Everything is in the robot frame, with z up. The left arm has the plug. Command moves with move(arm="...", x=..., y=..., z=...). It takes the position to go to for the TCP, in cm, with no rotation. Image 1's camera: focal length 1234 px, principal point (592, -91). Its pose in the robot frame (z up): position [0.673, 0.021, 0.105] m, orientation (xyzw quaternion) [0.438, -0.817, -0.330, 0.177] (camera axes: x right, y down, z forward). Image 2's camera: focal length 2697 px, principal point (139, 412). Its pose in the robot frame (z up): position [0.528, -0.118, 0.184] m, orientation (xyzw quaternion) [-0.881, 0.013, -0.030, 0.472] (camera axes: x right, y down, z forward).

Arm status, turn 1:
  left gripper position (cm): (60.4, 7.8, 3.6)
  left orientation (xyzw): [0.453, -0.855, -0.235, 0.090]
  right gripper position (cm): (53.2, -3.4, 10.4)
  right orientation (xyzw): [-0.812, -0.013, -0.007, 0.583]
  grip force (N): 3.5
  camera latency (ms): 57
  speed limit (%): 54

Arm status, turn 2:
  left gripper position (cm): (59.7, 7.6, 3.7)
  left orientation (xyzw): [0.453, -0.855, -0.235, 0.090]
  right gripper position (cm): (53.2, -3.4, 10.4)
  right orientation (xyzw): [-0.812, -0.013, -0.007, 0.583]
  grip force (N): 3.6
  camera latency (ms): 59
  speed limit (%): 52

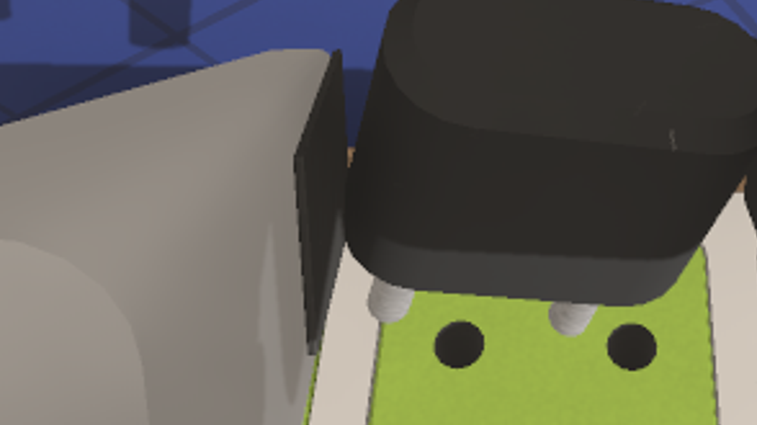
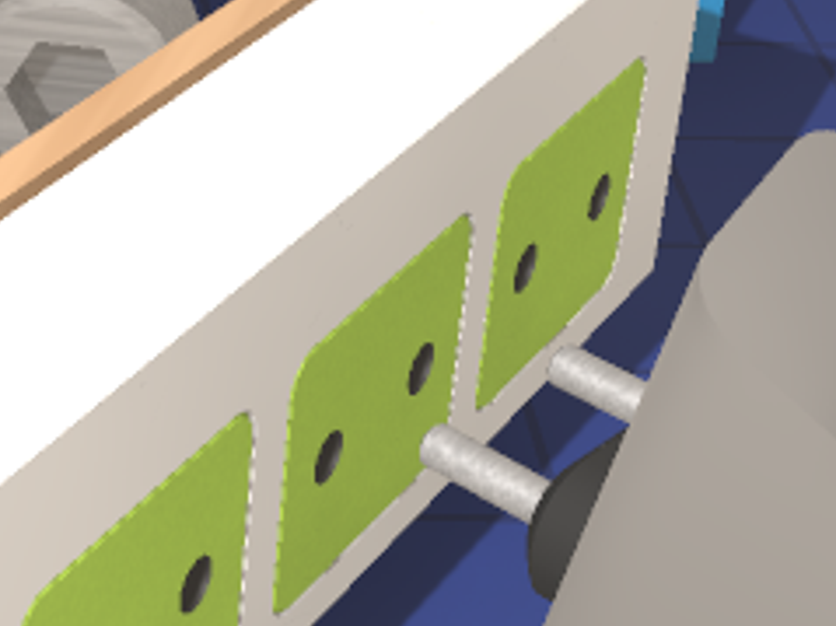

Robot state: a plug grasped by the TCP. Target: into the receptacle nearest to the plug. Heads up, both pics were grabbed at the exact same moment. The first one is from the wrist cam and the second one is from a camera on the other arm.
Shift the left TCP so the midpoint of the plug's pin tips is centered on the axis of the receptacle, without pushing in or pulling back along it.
move(arm="left", x=59.3, y=7.0, z=3.6)
